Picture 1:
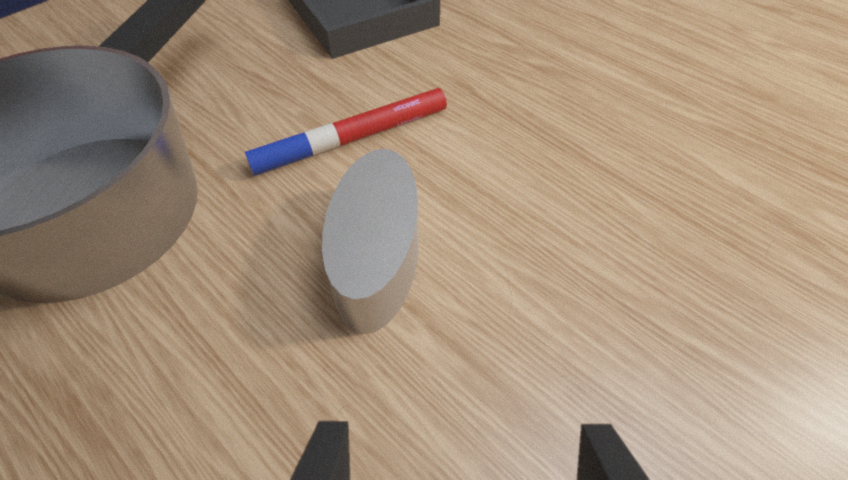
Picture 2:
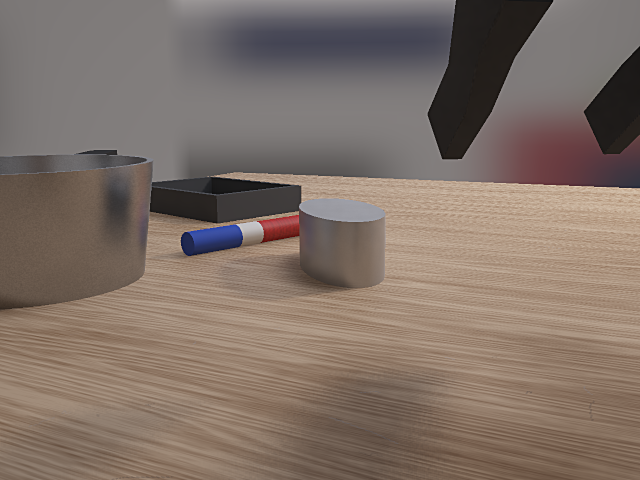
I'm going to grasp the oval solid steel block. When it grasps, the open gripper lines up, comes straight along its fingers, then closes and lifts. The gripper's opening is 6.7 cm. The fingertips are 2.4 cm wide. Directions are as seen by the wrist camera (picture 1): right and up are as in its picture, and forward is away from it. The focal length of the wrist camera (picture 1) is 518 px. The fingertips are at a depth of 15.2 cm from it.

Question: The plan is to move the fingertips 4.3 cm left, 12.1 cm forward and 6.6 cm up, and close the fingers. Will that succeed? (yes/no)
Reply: yes

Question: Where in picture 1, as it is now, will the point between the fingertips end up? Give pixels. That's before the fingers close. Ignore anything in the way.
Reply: (365, 236)

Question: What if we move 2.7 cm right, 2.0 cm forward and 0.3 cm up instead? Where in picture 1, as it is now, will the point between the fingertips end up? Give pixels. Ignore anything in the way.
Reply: (539, 424)

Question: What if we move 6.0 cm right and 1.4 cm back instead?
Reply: (693, 479)

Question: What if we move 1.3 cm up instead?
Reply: (463, 413)

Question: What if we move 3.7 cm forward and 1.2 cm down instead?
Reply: (455, 447)

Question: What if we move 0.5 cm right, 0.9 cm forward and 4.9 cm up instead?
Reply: (476, 287)

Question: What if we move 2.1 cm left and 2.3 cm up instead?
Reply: (391, 380)
